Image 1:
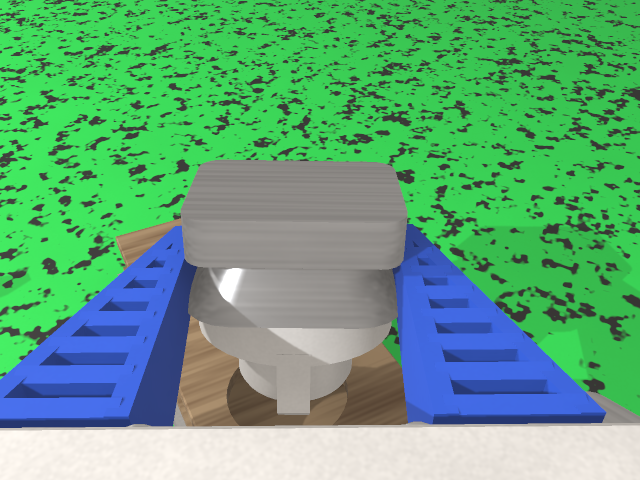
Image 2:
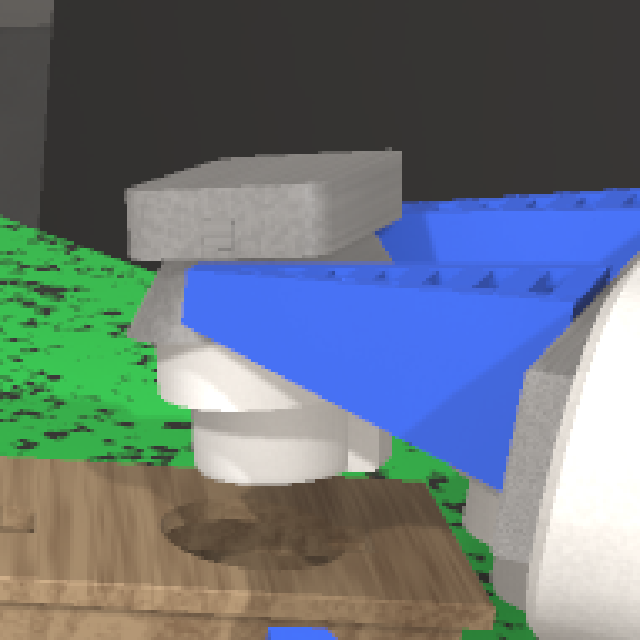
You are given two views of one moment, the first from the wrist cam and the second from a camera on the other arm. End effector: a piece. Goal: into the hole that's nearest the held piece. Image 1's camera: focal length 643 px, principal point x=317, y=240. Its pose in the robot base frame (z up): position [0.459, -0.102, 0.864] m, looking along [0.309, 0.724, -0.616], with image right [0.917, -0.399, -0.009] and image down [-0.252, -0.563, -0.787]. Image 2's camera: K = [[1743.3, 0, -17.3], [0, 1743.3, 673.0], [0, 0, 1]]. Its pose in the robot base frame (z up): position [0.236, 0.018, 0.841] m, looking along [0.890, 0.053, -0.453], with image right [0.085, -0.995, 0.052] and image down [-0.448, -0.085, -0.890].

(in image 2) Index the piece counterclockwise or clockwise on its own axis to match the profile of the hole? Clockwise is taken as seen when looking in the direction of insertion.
Counterclockwise
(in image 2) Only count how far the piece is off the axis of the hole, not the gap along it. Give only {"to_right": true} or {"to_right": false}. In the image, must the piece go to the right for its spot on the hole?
{"to_right": false}
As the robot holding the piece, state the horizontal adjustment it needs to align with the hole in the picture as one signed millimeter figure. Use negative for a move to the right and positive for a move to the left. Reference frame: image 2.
+2.4 mm
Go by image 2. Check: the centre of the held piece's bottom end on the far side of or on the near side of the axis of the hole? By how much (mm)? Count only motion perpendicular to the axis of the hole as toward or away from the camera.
Far side, 1.7 mm
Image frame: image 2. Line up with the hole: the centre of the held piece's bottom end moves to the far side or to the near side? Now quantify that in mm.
Near side, 1.7 mm
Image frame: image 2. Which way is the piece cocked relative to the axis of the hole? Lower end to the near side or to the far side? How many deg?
Near side, 5 deg
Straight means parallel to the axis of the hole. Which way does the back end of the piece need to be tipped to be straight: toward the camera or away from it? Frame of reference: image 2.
The back end needs to be tipped toward the camera.
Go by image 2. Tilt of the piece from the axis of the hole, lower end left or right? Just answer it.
Right
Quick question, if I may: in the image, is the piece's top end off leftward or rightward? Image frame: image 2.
It is off 9° leftward.
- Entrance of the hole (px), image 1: x=287, y=390
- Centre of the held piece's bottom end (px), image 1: x=295, y=365
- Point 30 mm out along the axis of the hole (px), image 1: x=282, y=299
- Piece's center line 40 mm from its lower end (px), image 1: x=295, y=204
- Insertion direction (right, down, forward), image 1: [0.01, 0.79, 0.62]
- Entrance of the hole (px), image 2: x=253, y=532
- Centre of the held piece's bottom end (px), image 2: x=277, y=463
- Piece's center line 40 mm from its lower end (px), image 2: x=268, y=195
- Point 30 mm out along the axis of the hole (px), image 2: x=277, y=344
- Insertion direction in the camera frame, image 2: [-0.05, 0.89, 0.45]
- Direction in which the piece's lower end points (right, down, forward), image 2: [0.09, 0.93, 0.35]
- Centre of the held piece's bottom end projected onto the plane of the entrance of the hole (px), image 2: x=268, y=530
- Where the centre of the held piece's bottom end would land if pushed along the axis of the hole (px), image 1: x=297, y=396
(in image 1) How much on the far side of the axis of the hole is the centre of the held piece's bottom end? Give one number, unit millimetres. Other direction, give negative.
-1.9
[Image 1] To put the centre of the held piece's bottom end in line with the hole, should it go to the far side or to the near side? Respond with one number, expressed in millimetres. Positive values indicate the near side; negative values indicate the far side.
-1.9
